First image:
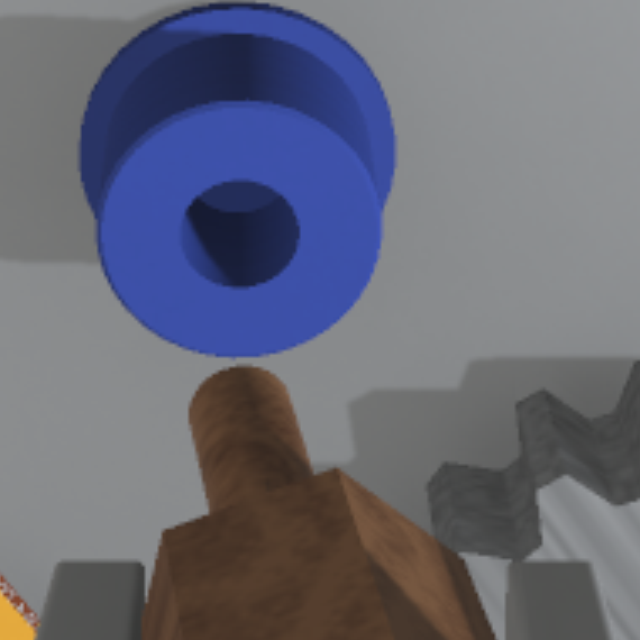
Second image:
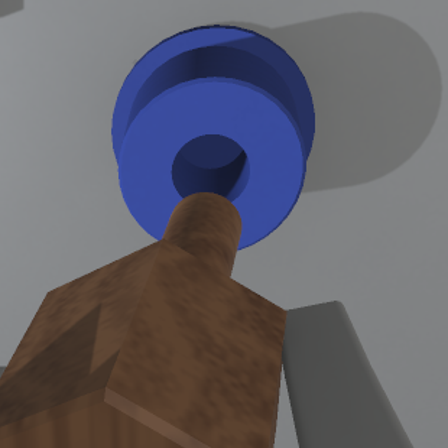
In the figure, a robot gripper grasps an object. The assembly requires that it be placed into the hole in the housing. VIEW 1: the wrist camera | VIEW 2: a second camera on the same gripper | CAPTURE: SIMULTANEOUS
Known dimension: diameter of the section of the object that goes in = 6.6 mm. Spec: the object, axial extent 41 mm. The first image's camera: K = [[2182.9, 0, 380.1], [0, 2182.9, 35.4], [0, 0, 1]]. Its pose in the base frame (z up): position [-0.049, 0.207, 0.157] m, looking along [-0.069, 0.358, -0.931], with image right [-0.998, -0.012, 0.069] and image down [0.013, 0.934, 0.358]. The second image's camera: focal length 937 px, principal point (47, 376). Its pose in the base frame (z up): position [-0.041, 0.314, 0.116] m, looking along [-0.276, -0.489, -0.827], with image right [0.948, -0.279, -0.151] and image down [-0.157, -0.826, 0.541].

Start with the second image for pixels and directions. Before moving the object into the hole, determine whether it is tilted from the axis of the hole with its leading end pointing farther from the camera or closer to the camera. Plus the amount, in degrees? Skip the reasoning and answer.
Closer, 2°
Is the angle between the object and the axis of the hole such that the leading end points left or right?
Right
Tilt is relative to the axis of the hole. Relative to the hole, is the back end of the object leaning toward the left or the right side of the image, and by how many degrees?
Toward the left side, 7 degrees
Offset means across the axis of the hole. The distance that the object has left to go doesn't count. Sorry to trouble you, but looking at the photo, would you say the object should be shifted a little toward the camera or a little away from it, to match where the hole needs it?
away
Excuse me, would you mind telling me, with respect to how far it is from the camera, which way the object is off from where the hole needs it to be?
Too near the camera
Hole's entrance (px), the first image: (239, 234)
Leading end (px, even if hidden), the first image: (238, 404)
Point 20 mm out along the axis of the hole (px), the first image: (242, 374)
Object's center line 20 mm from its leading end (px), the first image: (286, 586)
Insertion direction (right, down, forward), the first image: [-0.07, -0.36, 0.93]
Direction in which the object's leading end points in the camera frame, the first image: [-0.20, -0.35, 0.92]
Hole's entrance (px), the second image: (210, 172)
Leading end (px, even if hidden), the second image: (206, 221)
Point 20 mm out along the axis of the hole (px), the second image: (208, 249)
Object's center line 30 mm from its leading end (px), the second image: (145, 413)
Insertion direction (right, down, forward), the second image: [0.15, -0.54, 0.83]
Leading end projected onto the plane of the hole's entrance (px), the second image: (208, 150)
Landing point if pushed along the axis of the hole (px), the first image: (236, 266)
